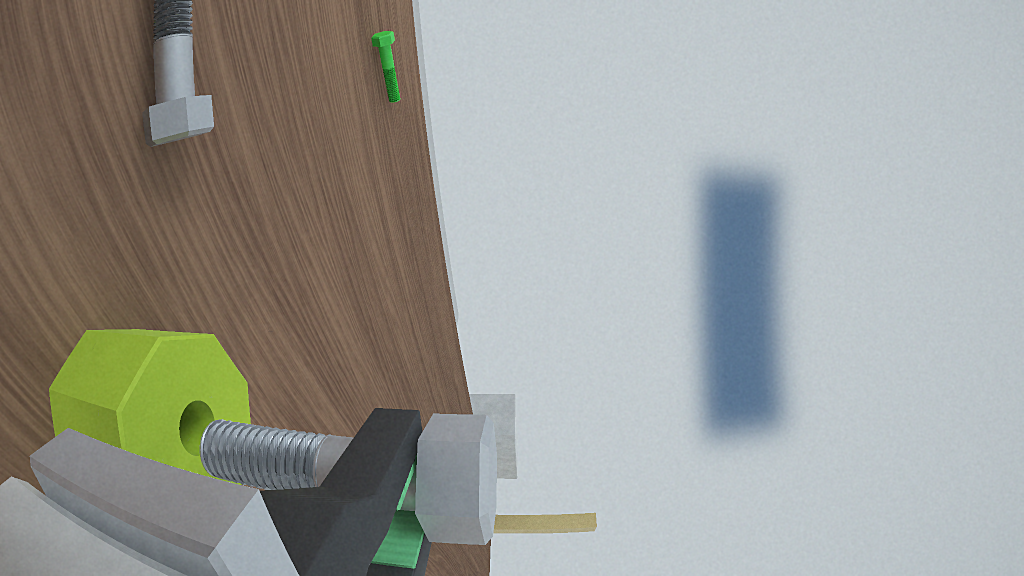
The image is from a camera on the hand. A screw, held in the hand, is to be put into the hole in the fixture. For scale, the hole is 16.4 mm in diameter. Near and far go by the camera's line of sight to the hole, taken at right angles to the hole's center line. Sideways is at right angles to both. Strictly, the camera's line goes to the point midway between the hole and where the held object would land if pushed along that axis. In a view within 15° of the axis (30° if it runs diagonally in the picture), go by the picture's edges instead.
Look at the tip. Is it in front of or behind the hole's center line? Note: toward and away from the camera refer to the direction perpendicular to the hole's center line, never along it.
in front
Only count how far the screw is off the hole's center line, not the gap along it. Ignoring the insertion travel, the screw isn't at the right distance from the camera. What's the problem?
It's too close to the camera.
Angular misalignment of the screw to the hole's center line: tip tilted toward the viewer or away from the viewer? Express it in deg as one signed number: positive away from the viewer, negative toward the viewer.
0
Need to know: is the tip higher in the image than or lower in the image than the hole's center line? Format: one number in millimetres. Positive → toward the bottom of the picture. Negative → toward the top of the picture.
4
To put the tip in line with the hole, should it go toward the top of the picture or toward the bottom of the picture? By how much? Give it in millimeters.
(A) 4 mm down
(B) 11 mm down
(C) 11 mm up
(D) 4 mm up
D
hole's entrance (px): [197, 428]
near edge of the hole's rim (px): [179, 423]
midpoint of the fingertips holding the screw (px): [406, 469]
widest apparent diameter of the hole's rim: 55 px
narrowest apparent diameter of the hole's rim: 36 px
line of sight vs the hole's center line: 47°
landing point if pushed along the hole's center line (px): [181, 439]
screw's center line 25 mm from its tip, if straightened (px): [294, 462]
